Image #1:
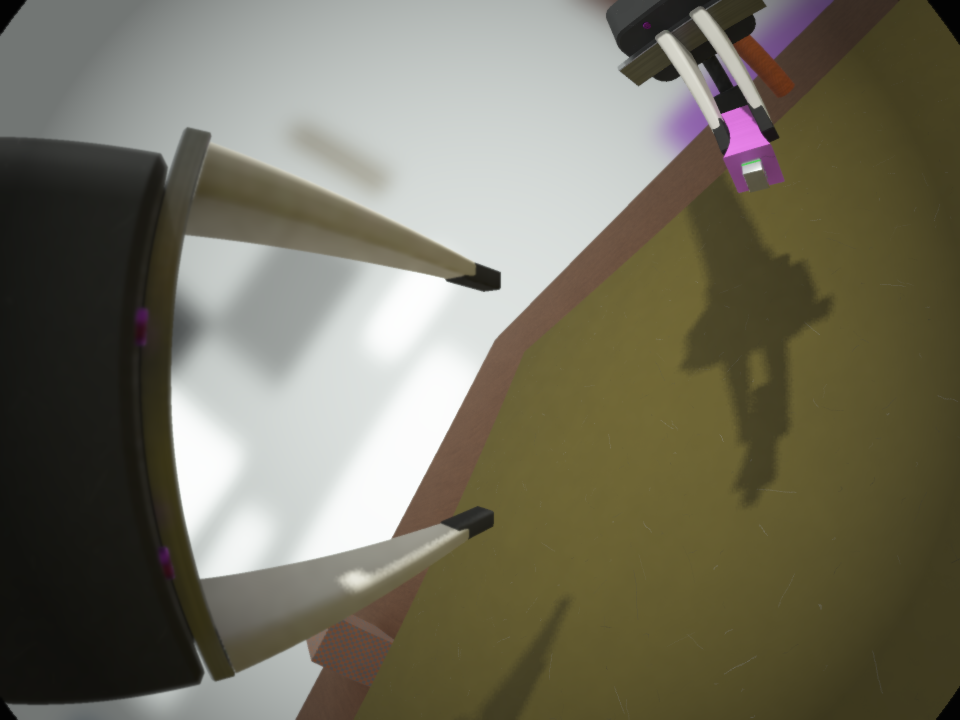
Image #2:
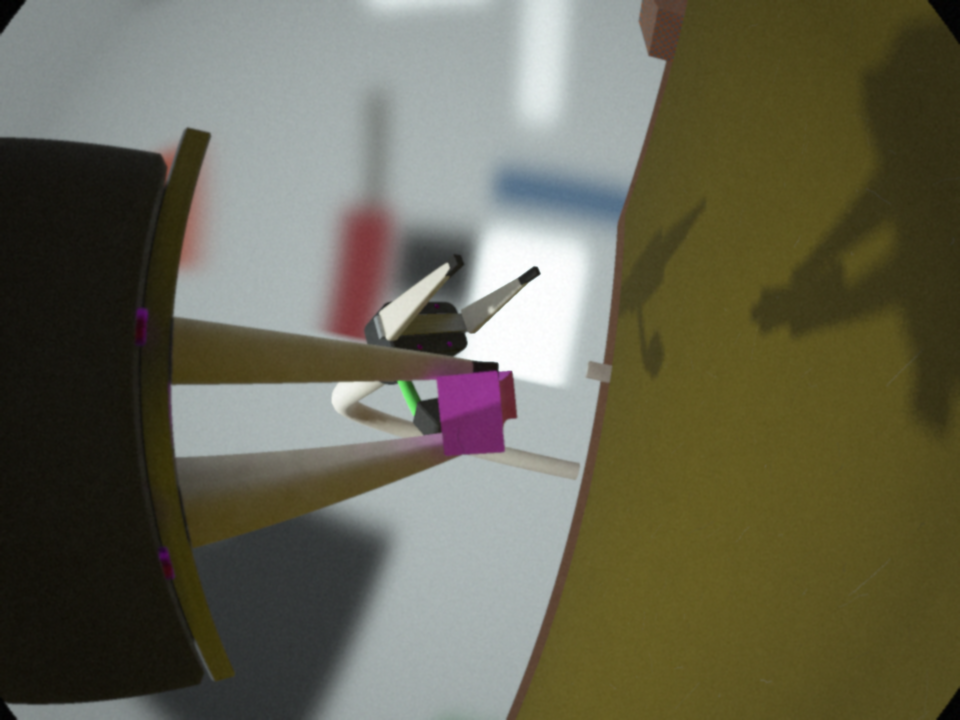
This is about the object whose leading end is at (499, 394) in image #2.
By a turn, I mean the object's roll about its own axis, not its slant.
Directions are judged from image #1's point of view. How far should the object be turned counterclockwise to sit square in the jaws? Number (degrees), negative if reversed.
7
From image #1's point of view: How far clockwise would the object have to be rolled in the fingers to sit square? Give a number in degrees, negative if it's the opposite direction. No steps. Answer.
-7
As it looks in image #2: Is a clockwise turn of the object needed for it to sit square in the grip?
yes
